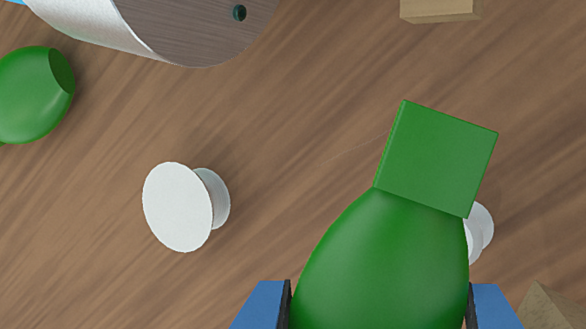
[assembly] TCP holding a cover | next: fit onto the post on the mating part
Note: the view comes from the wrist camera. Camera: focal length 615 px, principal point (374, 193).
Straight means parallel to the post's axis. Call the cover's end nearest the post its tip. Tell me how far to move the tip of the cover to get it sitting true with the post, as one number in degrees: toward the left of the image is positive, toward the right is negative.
18°
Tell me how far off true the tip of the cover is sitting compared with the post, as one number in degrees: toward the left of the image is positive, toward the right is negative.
-18°
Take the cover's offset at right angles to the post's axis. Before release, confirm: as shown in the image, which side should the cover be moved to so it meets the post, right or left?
Left
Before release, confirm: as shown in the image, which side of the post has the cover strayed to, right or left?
Right
